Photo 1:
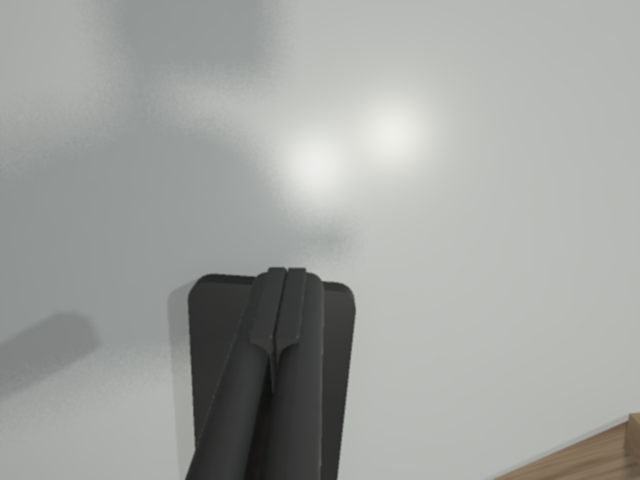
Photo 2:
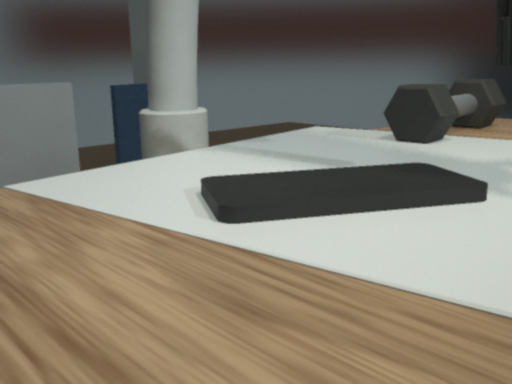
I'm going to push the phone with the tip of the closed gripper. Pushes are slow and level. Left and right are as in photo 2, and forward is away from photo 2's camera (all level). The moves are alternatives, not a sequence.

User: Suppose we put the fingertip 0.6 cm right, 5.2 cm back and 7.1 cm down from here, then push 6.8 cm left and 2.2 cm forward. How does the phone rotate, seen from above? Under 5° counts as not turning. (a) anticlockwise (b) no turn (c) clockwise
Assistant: a

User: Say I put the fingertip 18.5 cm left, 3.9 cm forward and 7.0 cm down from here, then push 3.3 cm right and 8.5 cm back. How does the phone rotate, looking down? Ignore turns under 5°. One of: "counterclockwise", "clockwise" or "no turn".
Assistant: counterclockwise

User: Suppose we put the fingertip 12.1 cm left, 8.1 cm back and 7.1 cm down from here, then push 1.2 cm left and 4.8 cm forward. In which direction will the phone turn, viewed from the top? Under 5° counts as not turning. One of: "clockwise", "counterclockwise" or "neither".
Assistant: clockwise

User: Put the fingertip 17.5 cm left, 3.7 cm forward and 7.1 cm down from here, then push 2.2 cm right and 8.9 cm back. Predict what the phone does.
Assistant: It slides, and turns counterclockwise by about 40° (seen from above).

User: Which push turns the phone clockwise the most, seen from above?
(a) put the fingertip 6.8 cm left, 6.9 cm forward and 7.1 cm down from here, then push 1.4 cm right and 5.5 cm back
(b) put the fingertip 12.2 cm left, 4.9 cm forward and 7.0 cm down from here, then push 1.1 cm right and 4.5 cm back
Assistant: (a)
